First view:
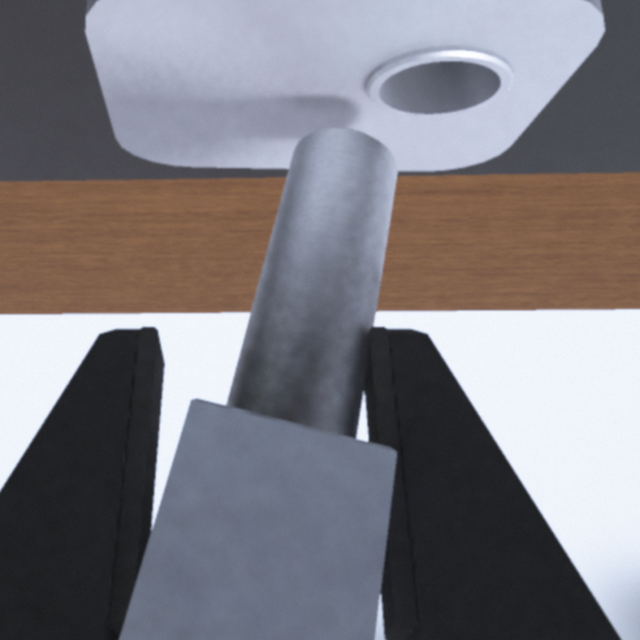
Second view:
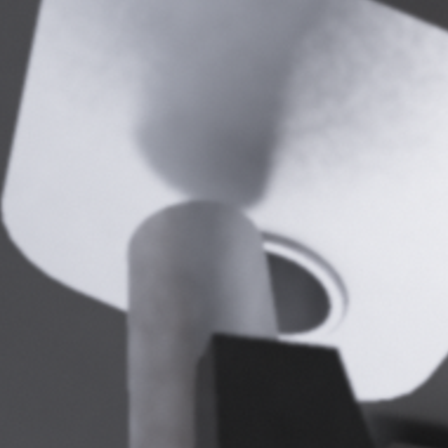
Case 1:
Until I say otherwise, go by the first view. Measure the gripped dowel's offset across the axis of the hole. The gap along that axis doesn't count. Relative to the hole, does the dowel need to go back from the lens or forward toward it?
Forward toward the lens, 7.0 mm.
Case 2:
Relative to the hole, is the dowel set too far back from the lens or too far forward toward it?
Too far back from the lens, 7.0 mm.
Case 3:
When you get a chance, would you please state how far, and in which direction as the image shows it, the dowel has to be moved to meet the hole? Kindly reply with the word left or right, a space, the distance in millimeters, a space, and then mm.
right 12.0 mm
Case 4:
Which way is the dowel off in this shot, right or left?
It's off to the left.
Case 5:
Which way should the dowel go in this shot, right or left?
It should go right.
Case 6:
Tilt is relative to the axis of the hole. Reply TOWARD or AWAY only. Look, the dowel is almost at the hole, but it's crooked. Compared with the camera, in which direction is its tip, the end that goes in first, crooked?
AWAY
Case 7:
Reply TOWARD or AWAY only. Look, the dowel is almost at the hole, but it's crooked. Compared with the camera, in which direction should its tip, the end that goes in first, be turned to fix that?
TOWARD
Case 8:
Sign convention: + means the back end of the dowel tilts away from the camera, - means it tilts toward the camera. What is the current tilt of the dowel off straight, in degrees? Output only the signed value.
-21
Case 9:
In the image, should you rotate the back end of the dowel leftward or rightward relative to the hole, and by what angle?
Rightward, 9°
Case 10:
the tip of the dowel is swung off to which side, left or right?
right
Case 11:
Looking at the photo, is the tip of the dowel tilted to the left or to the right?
To the right.
